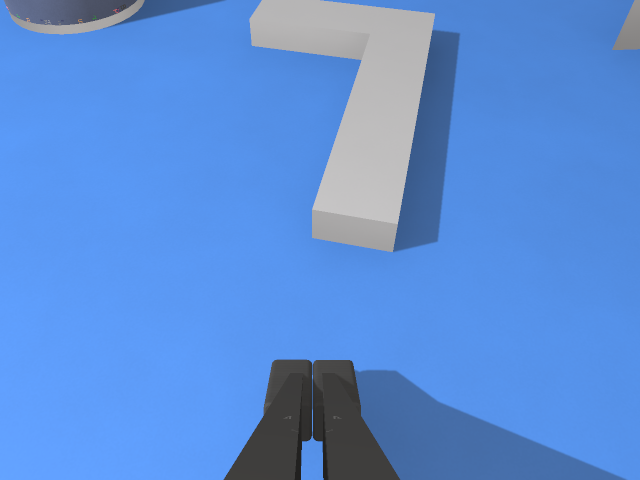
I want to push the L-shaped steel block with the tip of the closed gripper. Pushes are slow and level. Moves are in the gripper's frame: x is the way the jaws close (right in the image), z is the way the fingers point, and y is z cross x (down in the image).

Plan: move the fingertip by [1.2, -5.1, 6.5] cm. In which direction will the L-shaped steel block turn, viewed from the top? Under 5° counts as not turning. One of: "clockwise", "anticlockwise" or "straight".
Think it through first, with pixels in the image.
The push goes from [312, 375] to [345, 174].
In the image, it goes mostly up.
The center of mass is at [362, 79].
The push's line passes through the center of mass.
Pushing up, through the center of mass, slides it with almost no turn.
Answer: straight

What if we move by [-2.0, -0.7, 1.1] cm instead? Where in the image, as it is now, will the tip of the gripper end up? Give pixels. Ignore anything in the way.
[243, 337]

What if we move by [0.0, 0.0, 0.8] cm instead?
[312, 363]
